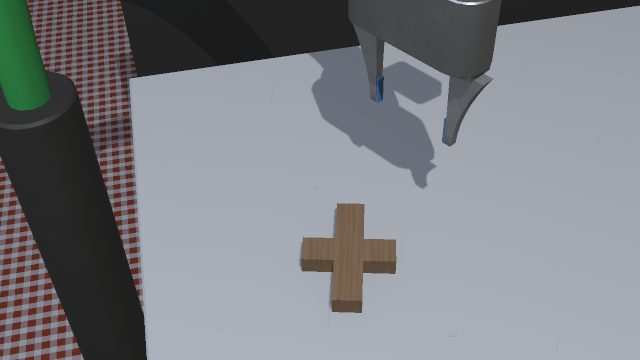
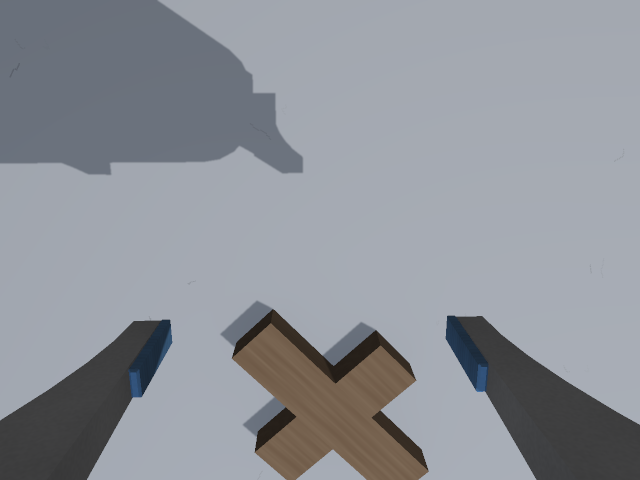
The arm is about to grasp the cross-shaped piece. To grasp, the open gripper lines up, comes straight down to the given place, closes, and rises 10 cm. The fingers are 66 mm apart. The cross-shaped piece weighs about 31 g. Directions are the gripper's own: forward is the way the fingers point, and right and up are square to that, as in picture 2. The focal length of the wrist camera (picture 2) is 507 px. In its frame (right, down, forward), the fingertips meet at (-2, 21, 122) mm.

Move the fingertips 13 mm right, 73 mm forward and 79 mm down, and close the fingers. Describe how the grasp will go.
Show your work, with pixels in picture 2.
Open fingertips: (262, 427) and (418, 424)
Their height above the table: 21 mm
Way in: clear.
Between the pads: nothing. They close 6 mm short of it.
Answer: The fingers miss it, and close on air.
